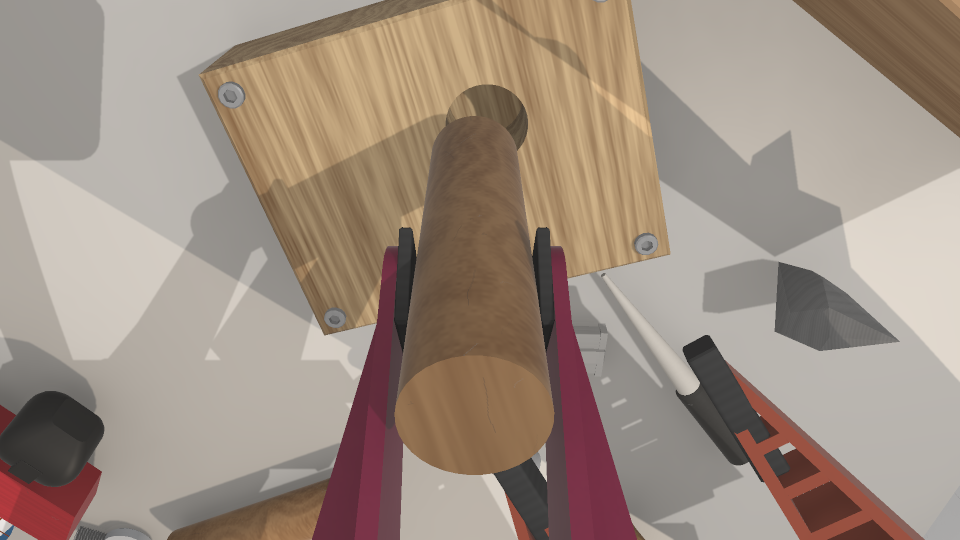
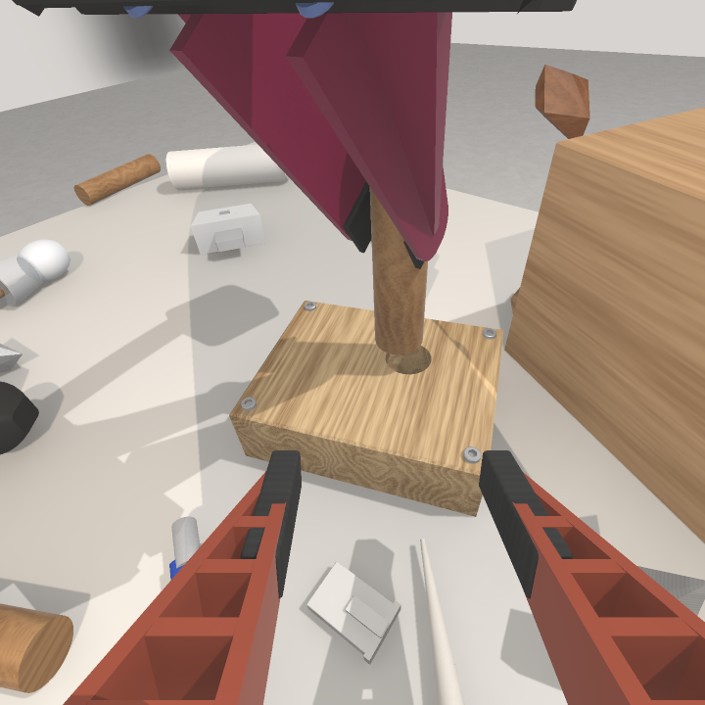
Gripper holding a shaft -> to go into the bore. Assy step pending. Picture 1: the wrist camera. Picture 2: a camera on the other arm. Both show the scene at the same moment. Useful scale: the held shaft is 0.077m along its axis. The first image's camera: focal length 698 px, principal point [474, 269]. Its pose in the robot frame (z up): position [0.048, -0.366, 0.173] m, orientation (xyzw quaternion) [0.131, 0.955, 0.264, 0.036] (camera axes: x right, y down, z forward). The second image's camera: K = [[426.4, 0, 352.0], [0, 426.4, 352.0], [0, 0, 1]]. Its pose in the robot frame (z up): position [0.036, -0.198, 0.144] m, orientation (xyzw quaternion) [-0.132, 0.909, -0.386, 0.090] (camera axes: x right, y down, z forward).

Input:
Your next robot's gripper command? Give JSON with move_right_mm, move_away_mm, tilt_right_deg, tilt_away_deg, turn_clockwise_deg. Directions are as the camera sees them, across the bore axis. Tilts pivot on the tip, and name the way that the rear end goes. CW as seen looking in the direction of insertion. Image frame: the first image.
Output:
{"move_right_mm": 2.8, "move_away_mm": -2.9, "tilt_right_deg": 0, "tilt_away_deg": 0, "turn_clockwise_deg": 0}
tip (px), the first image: [474, 157]
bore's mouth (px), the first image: [486, 125]
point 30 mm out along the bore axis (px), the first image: [489, 181]
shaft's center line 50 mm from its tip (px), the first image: [474, 288]
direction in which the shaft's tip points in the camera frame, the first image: [0.00, -0.51, 0.86]
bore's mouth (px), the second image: [408, 357]
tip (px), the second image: [398, 338]
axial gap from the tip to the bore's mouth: 11 mm
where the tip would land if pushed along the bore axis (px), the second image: [398, 360]
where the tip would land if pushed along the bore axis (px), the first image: [474, 138]
